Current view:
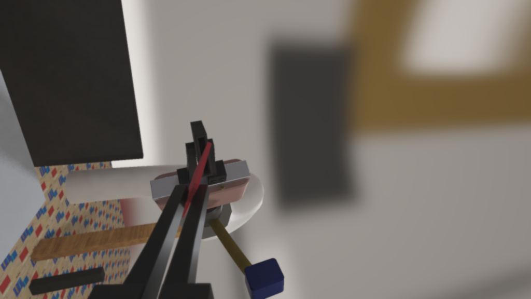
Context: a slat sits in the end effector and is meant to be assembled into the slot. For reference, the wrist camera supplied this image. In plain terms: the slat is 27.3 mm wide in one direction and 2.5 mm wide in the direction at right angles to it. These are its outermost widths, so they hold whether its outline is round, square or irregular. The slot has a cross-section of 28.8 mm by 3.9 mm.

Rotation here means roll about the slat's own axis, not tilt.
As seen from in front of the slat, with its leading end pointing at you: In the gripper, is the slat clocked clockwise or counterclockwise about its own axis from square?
counterclockwise

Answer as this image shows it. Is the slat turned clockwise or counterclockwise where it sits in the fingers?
clockwise

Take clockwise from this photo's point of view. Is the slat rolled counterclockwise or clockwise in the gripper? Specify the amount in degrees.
27° clockwise

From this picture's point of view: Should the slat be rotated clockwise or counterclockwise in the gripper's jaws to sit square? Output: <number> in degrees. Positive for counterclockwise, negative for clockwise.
27
